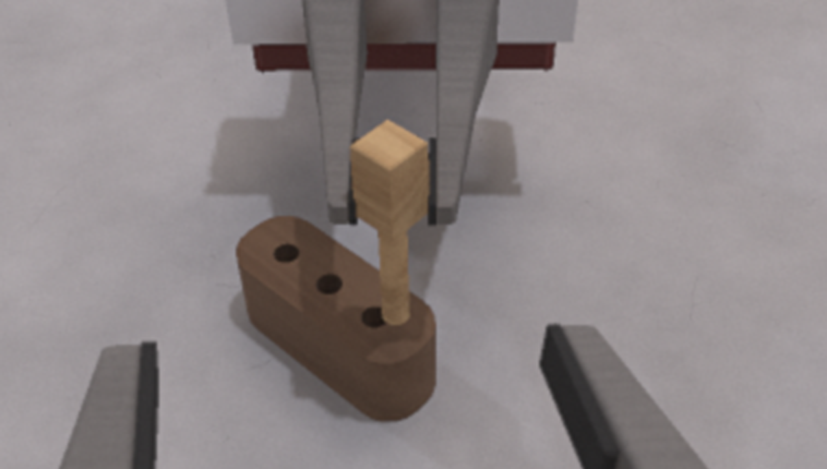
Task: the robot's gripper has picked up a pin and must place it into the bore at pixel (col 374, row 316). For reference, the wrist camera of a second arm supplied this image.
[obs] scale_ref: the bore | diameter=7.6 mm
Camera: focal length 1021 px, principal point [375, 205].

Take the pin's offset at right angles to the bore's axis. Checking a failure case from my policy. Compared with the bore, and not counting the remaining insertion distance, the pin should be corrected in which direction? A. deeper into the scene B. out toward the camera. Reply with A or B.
A
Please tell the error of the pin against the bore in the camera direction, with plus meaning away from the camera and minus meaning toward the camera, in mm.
-5.6 mm
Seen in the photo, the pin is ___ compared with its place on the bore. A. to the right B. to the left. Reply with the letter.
A
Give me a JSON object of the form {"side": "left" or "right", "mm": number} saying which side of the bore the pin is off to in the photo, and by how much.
{"side": "right", "mm": 5.7}
